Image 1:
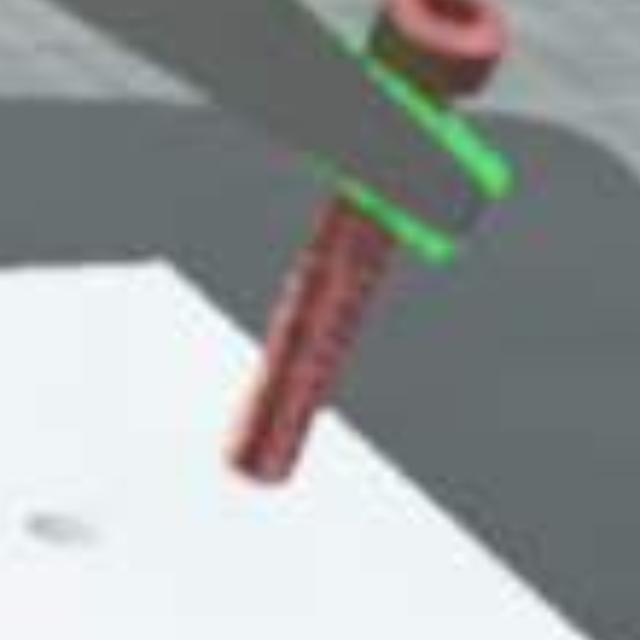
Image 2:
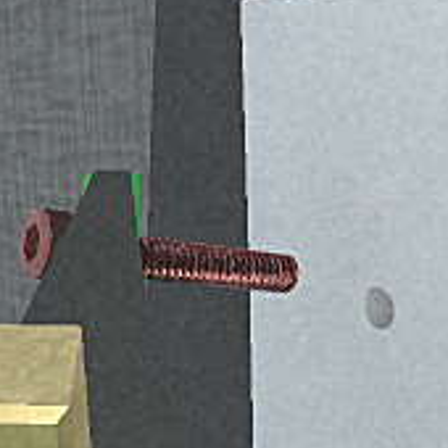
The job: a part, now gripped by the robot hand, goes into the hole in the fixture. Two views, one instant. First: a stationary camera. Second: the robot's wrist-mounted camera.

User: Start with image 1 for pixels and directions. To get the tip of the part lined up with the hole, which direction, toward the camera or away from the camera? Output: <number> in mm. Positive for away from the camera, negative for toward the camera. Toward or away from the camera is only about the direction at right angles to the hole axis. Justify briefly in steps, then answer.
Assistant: Image 1: tip at [256, 465], hole at [64, 530]
Image 2: tip at [287, 274], hole at [379, 308]
Let g be the gap along the axis, d the offset away from image 1's camera, and s the offset to the right in image 1
s ≈ 13.1 mm
In image 1 it looks 7.4 mm out along the axis: 0.91 g + 0.41 d - 0.01 s = 7.4
In image 2 it looks -8.1 mm across the axis (down is positive): 0.62 d - 0.78 s = -8.1
Solving: g = 6.7 mm, d = 3.4 mm
Final answer: -3.4
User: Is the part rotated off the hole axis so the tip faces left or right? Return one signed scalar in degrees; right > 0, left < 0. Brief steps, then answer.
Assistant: Tip at [256, 465]
30 mm back along its center line: [394, 137]
If it were straight, that would be at [342, 89]
The difference has a component of 60.6 px right
At about 14.03 px/mm, that's 60.6 / 14.03 = 4.3 mm
Its back end leans asin(4.3 / 30) = 8° that way, so its tip points left
Final answer: -8
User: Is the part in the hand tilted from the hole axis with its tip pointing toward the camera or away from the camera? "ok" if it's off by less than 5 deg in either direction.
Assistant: Away
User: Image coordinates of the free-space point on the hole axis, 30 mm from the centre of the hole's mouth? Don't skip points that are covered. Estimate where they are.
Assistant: [141, 159]
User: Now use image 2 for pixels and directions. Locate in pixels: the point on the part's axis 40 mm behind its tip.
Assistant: [39, 243]
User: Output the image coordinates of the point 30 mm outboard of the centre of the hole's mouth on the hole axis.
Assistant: [202, 348]
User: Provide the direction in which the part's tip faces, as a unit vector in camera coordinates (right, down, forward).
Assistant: [0.85, 0.19, 0.50]
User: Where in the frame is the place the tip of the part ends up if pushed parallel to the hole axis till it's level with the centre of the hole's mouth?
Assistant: [322, 267]
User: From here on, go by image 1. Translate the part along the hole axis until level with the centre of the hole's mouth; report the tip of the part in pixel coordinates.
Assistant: [238, 544]
